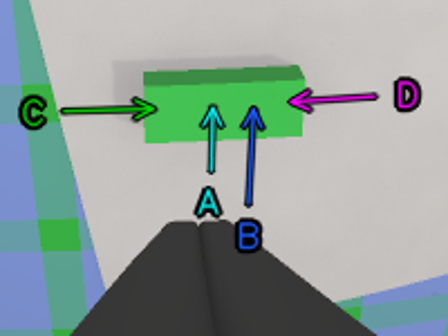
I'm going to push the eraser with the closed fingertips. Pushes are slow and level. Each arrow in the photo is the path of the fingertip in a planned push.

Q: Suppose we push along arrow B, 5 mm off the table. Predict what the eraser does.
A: It slides, and turns counterclockwise by about 20° (seen from above).
